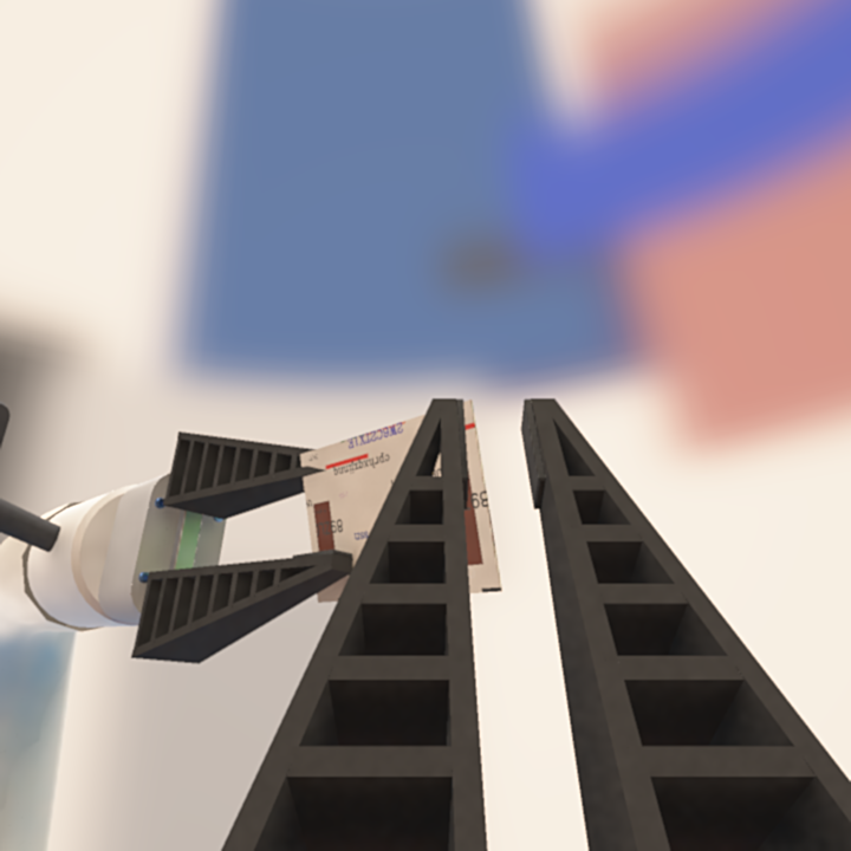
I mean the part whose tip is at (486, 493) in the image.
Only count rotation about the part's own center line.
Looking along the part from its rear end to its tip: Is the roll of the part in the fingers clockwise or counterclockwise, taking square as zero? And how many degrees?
clockwise, 17°
